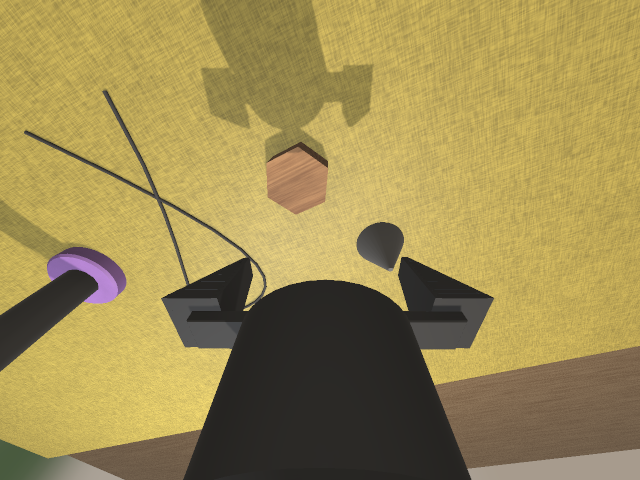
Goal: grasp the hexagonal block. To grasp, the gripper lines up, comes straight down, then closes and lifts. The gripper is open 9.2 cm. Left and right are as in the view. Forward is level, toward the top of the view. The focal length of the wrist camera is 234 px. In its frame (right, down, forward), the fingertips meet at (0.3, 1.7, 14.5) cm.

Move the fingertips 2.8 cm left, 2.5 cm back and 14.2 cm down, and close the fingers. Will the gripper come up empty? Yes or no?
Yes

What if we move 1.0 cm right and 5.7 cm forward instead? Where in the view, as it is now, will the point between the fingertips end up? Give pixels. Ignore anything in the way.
(346, 173)

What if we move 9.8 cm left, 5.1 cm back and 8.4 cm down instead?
(230, 256)

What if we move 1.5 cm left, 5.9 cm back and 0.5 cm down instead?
(305, 325)

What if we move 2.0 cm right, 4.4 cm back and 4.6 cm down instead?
(346, 275)
